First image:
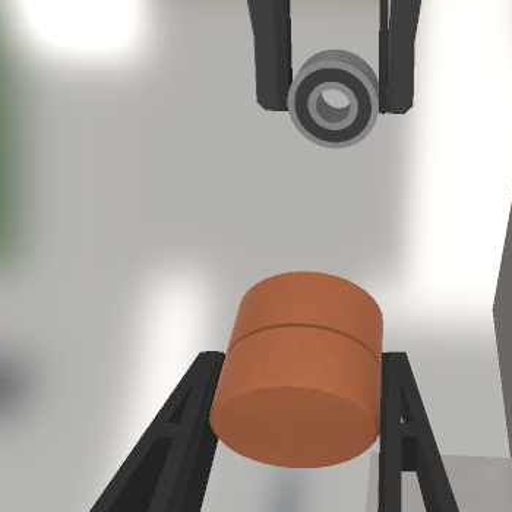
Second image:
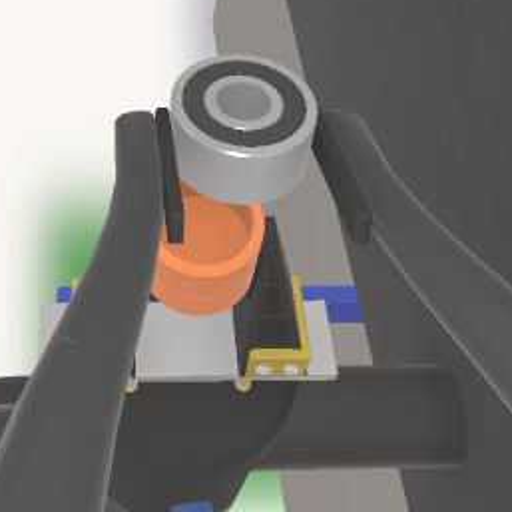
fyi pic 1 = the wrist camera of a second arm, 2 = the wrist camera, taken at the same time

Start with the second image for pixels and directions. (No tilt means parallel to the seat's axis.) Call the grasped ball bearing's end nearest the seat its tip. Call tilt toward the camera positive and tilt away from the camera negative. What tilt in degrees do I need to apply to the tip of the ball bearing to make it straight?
-10°

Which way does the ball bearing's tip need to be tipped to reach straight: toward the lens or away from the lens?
Away from the lens, by 10°.

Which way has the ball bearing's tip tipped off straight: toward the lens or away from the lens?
Toward the lens, by 10°.

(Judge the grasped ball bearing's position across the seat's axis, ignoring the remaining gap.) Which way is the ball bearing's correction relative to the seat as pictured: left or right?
Left

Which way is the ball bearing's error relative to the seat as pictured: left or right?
Right

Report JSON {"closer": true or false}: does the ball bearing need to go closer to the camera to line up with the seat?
{"closer": false}

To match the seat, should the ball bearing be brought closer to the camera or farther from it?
Farther
